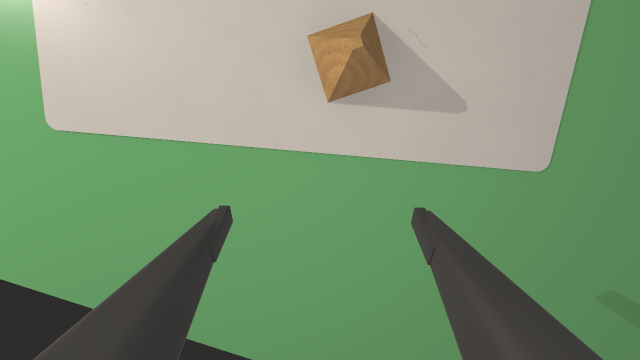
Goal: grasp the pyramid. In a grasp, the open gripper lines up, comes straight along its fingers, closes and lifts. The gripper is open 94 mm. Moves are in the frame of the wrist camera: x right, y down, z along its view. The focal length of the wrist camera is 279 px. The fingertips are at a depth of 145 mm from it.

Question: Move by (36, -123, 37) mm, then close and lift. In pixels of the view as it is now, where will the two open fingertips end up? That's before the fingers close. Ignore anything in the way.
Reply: (304, 19) and (448, 20)

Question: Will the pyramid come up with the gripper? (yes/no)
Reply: no
